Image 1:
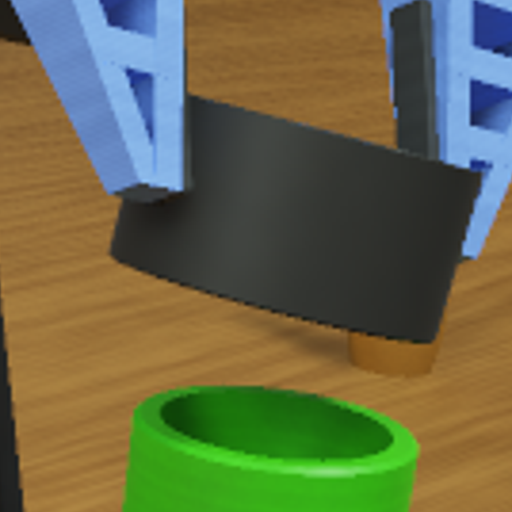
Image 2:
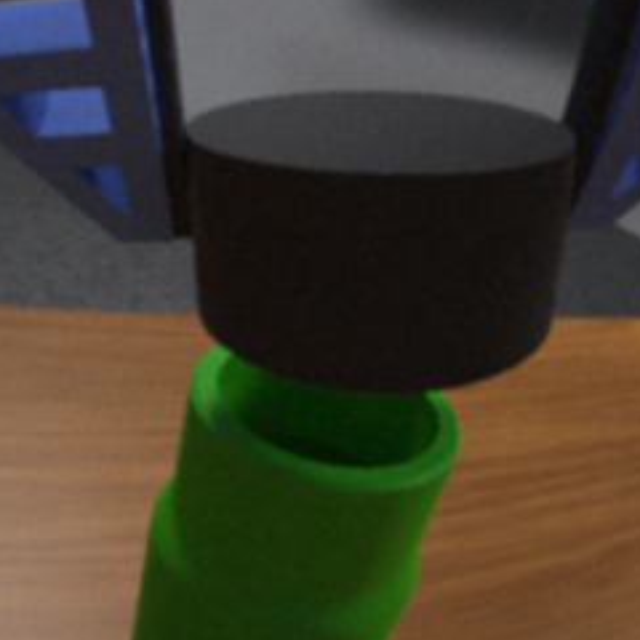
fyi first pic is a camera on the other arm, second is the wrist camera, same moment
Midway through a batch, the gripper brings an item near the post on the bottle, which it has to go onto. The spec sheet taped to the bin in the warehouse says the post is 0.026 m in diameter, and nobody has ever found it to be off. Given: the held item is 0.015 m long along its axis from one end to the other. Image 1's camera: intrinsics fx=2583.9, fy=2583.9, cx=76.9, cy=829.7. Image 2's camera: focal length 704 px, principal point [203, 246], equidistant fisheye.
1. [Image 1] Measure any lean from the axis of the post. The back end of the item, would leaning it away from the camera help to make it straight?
No
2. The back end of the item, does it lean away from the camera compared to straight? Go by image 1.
Yes
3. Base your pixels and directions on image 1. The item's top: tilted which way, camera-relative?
Away from the camera.
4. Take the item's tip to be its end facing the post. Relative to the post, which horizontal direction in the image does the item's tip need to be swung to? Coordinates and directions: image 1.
Right
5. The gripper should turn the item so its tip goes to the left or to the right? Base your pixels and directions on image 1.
So the tip goes to the right.
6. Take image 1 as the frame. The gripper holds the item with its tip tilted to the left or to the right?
The tip is tilted to the left.
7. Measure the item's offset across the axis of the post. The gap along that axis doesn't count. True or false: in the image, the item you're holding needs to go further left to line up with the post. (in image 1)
False
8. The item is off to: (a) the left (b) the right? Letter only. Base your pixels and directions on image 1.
a
